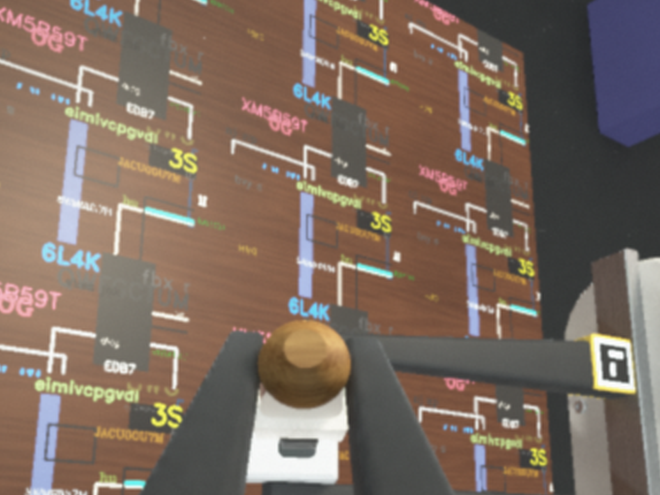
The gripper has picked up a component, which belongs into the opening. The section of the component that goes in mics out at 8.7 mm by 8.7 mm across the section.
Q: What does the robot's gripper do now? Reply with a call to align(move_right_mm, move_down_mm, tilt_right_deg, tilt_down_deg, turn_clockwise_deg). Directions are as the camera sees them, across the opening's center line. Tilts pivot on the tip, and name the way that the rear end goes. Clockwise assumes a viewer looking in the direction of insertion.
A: align(0.0, 0.1, 0, 0, 0)
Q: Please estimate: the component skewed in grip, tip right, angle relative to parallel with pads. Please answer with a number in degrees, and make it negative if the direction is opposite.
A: 0.4
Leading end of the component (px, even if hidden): (298, 430)
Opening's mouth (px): (297, 438)
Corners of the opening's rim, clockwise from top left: (278, 418), (317, 419), (317, 458), (277, 458)
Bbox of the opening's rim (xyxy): [277, 418, 317, 458]
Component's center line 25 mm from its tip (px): (300, 411)
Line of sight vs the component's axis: 8.0°
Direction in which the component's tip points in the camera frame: [-0.02, 0.26, 0.96]
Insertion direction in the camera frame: [-0.03, 0.27, 0.96]
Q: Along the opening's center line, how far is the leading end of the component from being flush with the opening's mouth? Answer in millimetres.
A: Can't tell exactly when looking along the axis: roughly 0 to 15 mm. A look from the side would settle it.
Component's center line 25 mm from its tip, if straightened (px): (300, 410)
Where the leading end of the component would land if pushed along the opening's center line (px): (297, 437)
